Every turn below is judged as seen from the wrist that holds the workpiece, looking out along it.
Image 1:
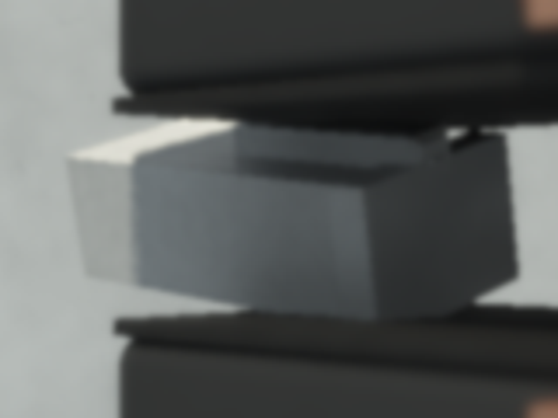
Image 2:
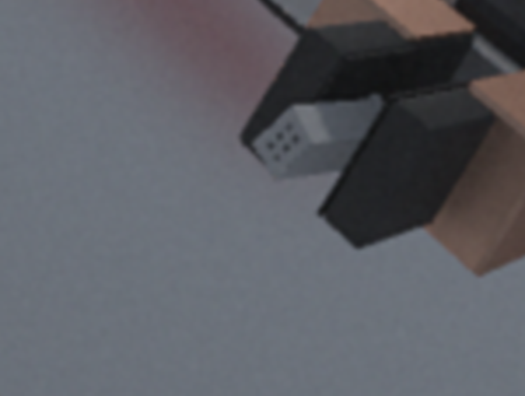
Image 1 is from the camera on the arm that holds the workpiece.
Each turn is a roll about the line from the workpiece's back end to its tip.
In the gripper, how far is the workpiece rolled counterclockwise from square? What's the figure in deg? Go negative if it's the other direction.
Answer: 16

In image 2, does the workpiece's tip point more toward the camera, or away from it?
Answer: Toward
